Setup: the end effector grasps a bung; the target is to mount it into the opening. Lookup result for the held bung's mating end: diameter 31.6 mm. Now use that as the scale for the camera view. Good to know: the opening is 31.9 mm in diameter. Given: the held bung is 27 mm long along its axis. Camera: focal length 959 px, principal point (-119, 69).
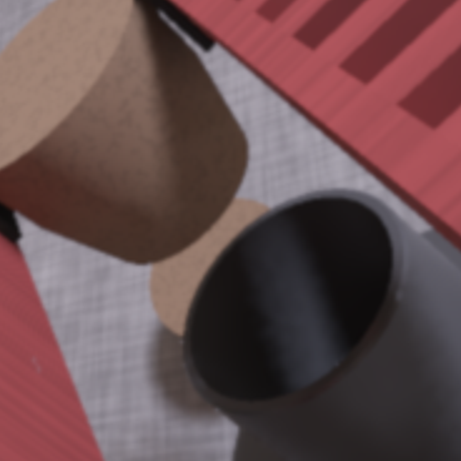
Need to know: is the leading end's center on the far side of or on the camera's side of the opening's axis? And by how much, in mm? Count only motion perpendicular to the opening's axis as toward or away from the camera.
far side, 8 mm
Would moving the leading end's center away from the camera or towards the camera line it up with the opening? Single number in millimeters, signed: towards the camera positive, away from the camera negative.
8
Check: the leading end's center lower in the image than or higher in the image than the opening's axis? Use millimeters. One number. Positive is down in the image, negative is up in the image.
-1
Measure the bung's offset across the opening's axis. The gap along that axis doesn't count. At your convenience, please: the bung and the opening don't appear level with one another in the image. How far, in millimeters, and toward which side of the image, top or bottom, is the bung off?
Toward the top, 1 mm
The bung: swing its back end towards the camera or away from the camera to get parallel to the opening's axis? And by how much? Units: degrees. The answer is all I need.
away, 2°
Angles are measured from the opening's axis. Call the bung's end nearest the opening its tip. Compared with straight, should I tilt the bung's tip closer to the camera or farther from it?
Closer to the camera.
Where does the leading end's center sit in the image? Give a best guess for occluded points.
(175, 190)
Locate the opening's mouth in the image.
(283, 293)
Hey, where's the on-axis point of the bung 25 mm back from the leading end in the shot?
(45, 80)
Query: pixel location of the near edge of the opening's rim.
(350, 351)
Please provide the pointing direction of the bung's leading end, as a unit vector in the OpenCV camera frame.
[0.76, 0.61, 0.23]
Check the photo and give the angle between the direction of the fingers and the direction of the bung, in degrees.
90°
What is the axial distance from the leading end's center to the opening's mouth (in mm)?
17 mm
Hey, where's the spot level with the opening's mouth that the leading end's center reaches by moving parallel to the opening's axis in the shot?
(262, 263)
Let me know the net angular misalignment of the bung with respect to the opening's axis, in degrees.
2°
